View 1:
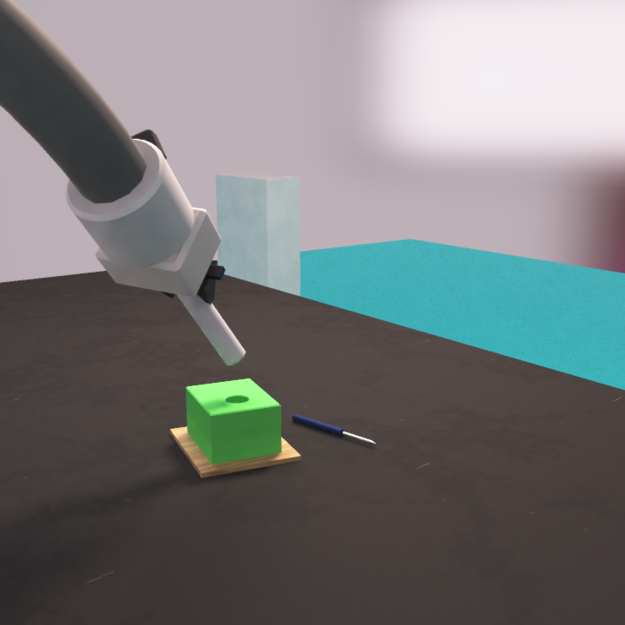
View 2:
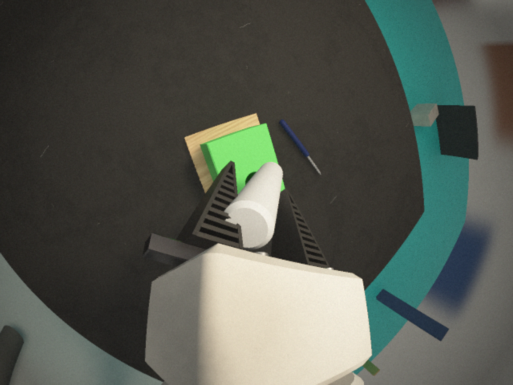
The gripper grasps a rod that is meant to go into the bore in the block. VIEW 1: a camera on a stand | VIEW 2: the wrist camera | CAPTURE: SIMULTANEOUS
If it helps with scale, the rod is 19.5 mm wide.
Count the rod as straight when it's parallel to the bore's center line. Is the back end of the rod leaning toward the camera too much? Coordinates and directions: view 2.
Yes
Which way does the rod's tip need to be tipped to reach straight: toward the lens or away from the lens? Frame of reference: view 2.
Toward the lens, by 30°.
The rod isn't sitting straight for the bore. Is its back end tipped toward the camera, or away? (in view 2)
Toward
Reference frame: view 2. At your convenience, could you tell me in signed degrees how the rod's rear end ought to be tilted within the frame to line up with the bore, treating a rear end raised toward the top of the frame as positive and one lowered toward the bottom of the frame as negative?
+13°
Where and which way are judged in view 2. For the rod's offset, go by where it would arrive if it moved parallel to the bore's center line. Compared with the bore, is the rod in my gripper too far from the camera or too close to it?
It's too close to the camera.
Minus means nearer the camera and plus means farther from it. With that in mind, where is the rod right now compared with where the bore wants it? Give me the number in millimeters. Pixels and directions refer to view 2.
-3.5 mm
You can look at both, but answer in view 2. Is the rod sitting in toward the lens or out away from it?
in
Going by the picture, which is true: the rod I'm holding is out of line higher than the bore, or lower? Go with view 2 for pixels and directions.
higher
